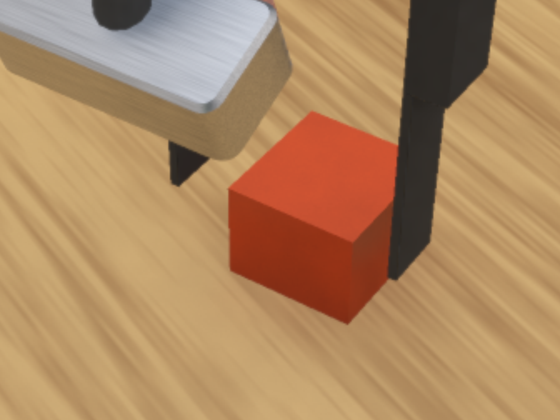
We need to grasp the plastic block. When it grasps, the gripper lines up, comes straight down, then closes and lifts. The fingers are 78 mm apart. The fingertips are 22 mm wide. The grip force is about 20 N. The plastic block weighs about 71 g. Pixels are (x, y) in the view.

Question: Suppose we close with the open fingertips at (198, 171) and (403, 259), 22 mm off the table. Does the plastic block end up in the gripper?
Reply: Yes.
